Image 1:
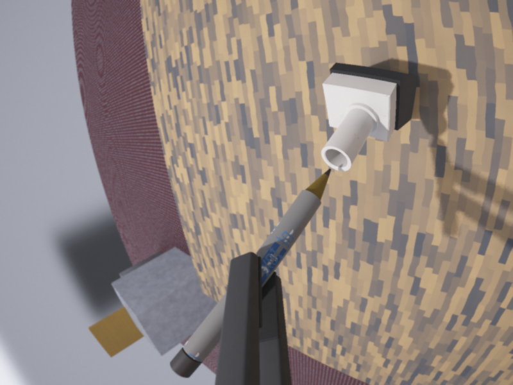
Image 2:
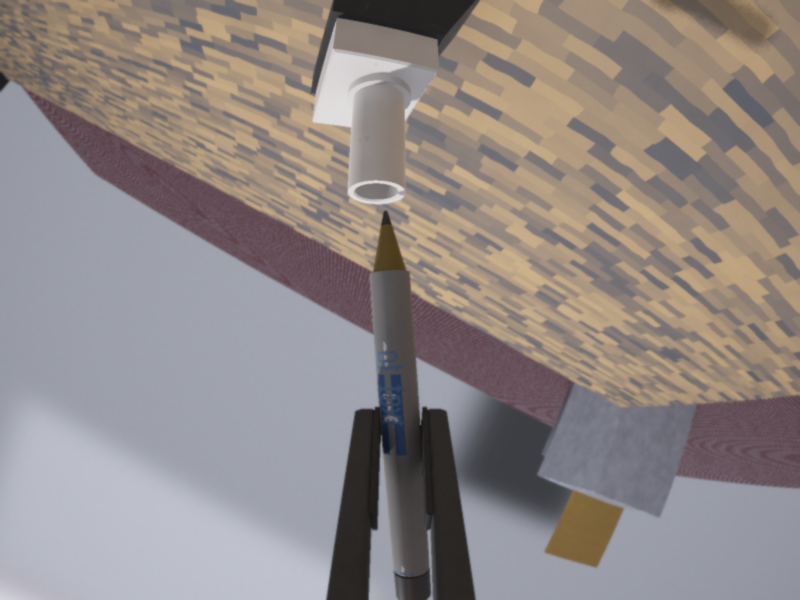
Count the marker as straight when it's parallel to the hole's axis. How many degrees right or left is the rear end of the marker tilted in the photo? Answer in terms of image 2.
4° right.
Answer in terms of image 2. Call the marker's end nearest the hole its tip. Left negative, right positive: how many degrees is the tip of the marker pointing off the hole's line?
-4°
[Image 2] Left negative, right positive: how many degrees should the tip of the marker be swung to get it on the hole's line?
4°
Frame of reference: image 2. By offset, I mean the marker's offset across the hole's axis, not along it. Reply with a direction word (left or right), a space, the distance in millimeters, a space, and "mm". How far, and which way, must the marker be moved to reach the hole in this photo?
left 3 mm
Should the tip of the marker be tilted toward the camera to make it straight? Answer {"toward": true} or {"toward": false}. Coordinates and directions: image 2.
{"toward": false}
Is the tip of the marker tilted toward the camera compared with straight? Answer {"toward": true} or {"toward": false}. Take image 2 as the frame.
{"toward": true}
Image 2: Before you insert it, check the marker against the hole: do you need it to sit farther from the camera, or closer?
Closer
